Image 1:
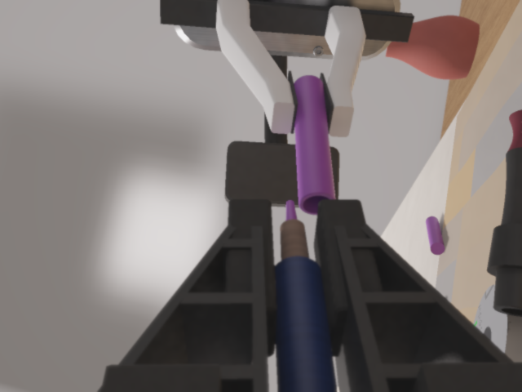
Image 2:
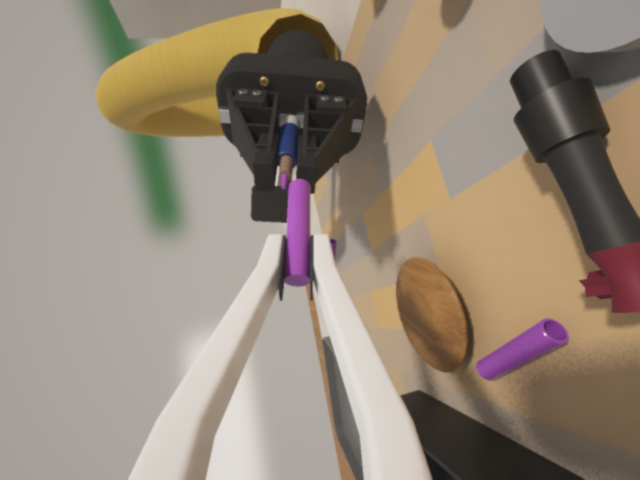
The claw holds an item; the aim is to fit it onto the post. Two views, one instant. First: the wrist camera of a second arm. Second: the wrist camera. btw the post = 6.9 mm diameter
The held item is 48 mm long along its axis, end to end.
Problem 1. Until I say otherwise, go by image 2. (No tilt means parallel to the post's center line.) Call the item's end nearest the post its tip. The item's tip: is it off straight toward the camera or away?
Toward, by 9.4°.
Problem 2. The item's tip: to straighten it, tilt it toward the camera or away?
Away, by 9.4°.
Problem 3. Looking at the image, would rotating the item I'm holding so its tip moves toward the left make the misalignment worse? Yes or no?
Yes
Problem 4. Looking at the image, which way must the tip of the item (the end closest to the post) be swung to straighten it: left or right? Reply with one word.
right
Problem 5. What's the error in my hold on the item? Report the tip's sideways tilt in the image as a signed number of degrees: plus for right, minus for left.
-1.8°
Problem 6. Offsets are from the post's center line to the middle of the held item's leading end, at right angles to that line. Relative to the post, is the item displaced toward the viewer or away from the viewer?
Toward the viewer
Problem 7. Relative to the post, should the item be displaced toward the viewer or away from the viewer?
Away from the viewer
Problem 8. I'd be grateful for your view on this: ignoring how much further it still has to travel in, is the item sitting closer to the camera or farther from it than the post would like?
closer
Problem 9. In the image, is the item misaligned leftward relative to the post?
No
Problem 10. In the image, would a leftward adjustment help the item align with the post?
Yes
